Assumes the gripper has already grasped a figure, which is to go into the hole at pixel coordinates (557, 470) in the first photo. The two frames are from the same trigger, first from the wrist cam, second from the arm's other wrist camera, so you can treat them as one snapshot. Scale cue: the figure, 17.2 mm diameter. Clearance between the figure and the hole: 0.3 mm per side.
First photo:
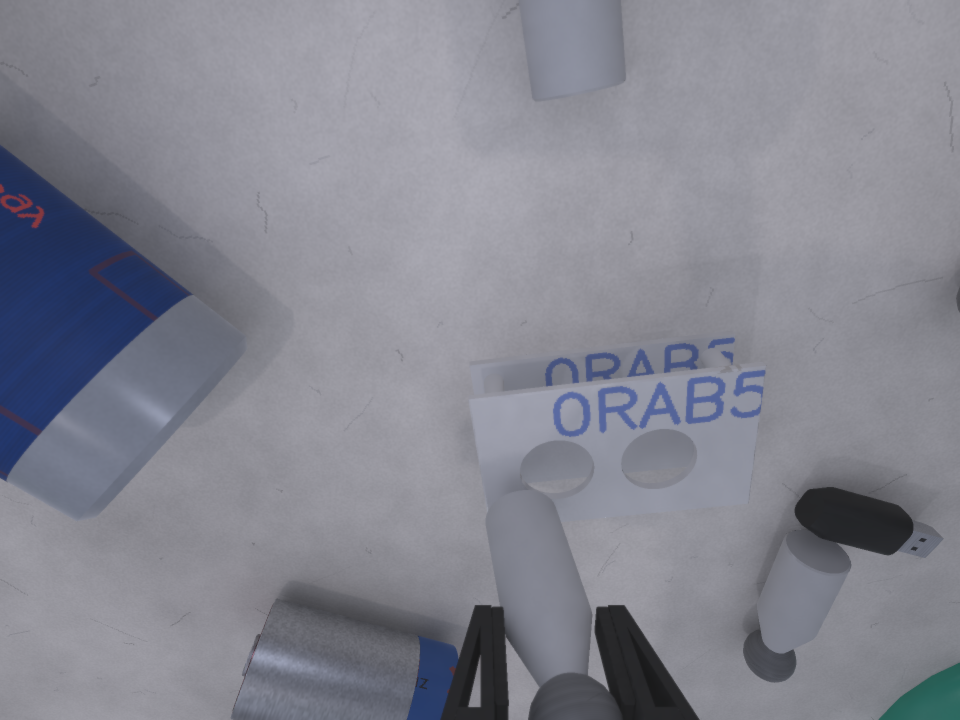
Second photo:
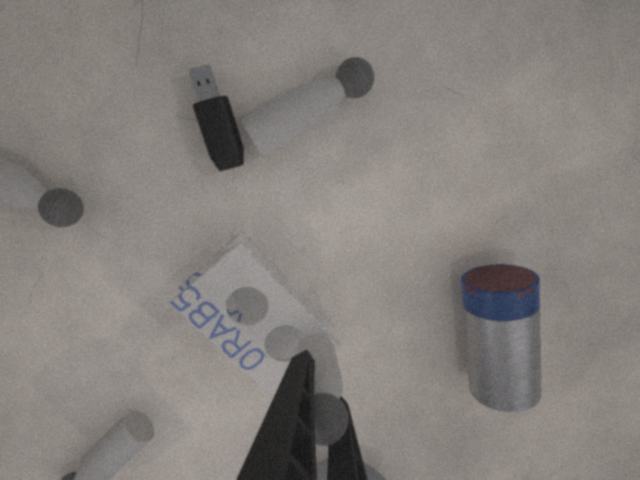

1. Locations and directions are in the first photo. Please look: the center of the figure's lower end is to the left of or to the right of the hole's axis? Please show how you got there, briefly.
Leading end at (520, 516), hole at (557, 470)
Gap along the axis ≈ 5.4 mm
Pushed straight in, it lands at (519, 501)
Its miss has a component of 41.5 px to the left
Scale that way ≈ 4.12 px/mm
Offset = 41.5 / 4.12 = 10.1 mm
=> left

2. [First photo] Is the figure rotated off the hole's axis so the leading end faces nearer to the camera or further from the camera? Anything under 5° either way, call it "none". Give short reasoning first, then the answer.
If it were straight, the figure would be seen about 44° from end-on
It's seen about 45° from end-on
Its back end leans 45 - 44 = 1° further from the camera, so its leading end points nearer to the camera
=> none

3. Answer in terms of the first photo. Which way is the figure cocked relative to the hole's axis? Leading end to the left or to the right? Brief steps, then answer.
Leading end at (520, 516)
30 mm back along its center line: (550, 629)
If it were straight, that would be at (531, 630)
The difference has a component of 18.7 px to the right
At about 5.28 px/mm, that's 18.7 / 5.28 = 3.5 mm
Its back end leans asin(3.5 / 30) = 7° that way, so its leading end points to the left
=> left

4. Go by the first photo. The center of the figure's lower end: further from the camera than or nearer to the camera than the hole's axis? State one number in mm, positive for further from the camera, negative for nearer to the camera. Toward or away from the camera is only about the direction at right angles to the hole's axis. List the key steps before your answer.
The first photo: leading end at (520, 516), hole at (557, 470)
The second photo: leading end at (315, 352), hole at (285, 343)
Let g be the gap along the axis, d the offset away from the first photo's camera, and s the offset to the right in the first photo
s ≈ -10.1 mm
In the first photo it looks 9.1 mm out along the axis: 0.64 g + 0.77 d + 0.05 s = 9.1
In the second photo it looks 5.3 mm out along the axis: 0.5 g - 0.53 d - 0.69 s = 5.3
Solving: g = 5.3 mm, d = 8.1 mm
=> 8.1
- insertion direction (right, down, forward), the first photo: [0.00, -0.46, 0.89]
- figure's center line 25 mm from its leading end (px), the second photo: (318, 382)
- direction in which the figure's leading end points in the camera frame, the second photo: [-0.07, -0.17, 0.98]
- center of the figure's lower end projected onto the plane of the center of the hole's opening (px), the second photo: (313, 346)
